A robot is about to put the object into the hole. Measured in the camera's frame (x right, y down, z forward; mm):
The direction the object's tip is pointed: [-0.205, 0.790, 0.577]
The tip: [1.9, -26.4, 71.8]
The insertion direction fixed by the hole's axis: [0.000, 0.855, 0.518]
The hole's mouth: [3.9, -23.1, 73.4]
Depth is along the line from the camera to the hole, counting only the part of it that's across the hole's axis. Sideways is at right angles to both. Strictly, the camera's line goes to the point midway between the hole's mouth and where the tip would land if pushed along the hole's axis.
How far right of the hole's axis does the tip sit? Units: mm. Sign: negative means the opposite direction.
-2.0
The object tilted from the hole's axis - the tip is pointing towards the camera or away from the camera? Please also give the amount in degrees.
away, 5°
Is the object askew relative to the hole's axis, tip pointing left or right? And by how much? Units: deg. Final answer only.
left, 12°
